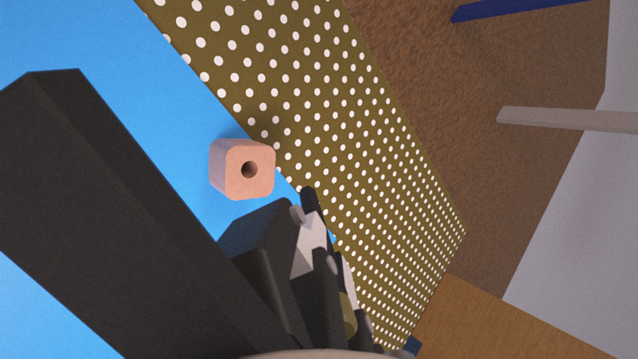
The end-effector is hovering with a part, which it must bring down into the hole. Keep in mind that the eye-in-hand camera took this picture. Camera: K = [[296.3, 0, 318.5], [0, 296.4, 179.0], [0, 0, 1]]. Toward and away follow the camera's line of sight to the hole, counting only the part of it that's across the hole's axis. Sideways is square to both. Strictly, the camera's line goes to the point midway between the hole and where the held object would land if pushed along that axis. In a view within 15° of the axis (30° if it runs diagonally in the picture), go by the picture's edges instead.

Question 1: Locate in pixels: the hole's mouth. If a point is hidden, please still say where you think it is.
[249, 169]

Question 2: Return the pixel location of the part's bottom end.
[305, 184]

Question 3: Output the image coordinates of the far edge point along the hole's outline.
[256, 172]

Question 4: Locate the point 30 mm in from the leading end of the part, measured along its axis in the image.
[311, 210]

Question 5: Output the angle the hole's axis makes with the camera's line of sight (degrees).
28.3 degrees

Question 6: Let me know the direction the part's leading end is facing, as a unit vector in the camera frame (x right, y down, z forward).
[-0.13, -0.33, 0.93]

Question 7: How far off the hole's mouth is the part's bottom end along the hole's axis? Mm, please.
64.5 mm

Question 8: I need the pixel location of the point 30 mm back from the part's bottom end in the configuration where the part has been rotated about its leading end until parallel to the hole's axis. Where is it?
[346, 202]

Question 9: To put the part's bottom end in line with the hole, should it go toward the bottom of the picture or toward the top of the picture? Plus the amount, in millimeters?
down, 5.6 mm

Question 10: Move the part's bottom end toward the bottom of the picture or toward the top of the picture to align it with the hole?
down

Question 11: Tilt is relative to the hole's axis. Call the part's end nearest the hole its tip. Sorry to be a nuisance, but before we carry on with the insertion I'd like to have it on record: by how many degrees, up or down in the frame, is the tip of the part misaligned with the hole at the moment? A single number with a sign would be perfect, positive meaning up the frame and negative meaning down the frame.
+17.4°

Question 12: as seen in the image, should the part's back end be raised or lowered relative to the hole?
it should be raised.

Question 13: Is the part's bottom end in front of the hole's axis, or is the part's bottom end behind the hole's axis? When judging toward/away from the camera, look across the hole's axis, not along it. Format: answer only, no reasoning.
in front

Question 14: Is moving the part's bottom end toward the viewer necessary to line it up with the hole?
no

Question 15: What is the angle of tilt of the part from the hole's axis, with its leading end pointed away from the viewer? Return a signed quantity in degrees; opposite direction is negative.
25.4

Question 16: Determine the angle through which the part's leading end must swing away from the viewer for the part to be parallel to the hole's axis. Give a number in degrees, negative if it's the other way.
-25.4
